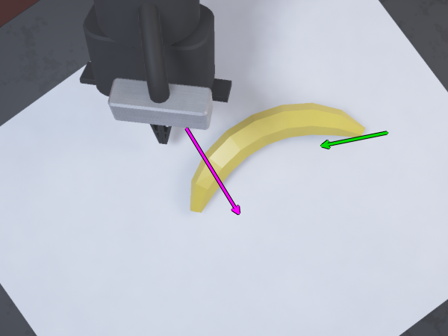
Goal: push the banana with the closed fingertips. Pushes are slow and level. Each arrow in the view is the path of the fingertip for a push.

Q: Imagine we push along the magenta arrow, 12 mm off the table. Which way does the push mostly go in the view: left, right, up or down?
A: down

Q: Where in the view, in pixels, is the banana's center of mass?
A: [264, 139]

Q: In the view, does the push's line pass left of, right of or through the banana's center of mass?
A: Left of it

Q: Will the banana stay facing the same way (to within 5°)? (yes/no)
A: no
